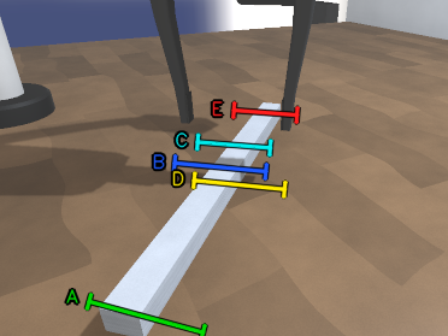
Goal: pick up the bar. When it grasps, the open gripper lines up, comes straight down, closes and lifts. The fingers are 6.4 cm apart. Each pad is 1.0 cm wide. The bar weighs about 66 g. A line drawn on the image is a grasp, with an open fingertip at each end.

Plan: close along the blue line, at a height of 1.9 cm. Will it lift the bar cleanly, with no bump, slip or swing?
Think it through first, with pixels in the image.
Open fingertips: (174, 163) and (265, 171)
Way in: clear.
Between the pads: nothing. They close 0.5 cm short of it.
Answer: No.
